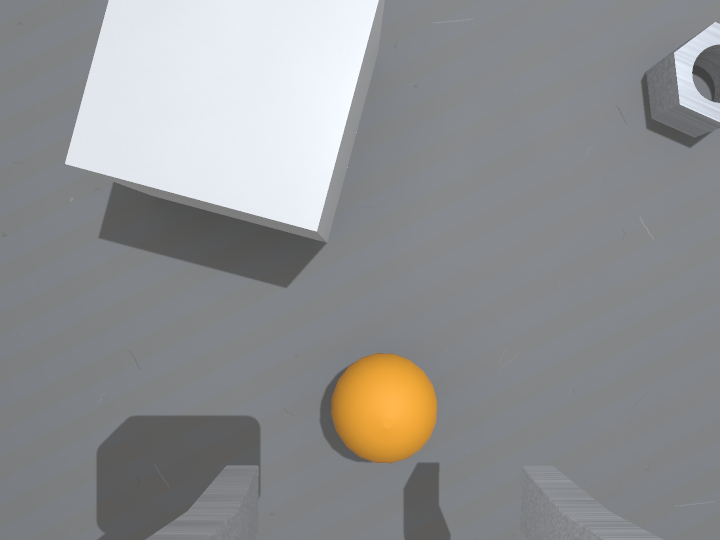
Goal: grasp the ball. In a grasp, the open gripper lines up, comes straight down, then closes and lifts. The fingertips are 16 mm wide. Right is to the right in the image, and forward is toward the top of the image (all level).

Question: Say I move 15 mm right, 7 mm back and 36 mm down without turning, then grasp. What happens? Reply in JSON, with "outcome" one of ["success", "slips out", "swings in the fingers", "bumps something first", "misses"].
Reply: {"outcome": "misses"}

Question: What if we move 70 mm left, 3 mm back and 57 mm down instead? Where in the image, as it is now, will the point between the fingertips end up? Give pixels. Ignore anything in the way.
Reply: [179, 434]
